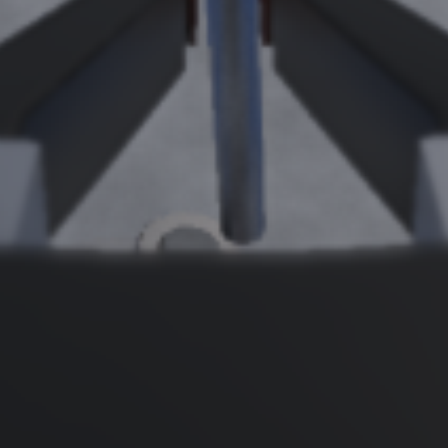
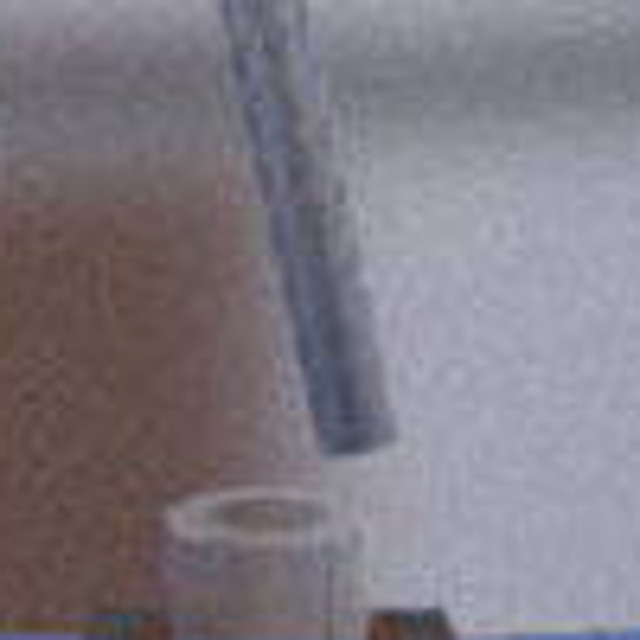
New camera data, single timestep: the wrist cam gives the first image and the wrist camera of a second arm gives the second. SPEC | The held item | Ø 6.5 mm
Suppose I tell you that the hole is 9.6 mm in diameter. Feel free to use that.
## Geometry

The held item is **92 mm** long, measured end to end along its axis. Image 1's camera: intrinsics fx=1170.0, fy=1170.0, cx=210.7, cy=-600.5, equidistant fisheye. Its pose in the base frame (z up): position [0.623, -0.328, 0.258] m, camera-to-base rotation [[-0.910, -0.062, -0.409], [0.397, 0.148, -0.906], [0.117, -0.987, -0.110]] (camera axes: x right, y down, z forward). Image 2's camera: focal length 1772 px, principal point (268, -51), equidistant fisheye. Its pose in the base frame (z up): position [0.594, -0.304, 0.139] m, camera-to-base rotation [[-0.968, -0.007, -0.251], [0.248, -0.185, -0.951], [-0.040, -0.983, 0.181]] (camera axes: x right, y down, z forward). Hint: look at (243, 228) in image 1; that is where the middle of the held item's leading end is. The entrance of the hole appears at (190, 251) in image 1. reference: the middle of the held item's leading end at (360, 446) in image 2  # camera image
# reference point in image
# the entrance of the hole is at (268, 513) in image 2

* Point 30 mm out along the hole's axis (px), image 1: (228, 133)
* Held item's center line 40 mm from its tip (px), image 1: (234, 45)
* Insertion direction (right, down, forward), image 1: [-0.18, 0.95, 0.25]
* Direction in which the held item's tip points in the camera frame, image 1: [0.04, 0.97, 0.22]
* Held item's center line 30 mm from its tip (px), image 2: (276, 63)
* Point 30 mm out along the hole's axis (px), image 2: (268, 124)
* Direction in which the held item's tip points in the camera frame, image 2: [0.21, 0.97, -0.09]
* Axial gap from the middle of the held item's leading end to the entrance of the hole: 5 mm
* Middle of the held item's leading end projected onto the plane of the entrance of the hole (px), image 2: (359, 510)
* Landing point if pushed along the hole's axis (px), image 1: (236, 246)

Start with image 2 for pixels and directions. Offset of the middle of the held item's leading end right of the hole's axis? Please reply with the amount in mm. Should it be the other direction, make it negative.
7

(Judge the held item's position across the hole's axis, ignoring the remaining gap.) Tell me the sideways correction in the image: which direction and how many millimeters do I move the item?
Left, 7 mm

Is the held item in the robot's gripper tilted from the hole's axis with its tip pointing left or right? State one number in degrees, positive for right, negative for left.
12

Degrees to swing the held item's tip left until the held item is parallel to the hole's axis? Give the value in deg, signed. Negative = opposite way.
12

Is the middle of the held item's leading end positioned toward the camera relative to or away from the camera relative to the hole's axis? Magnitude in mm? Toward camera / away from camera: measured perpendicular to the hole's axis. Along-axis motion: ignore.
Away, 1 mm

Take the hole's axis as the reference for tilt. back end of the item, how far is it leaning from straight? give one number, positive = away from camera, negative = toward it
+3°

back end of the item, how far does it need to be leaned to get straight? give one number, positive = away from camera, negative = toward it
-3°

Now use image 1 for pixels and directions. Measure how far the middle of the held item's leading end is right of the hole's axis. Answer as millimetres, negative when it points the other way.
6

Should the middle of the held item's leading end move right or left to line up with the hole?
Left

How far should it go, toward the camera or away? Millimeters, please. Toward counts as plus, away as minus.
+4 mm
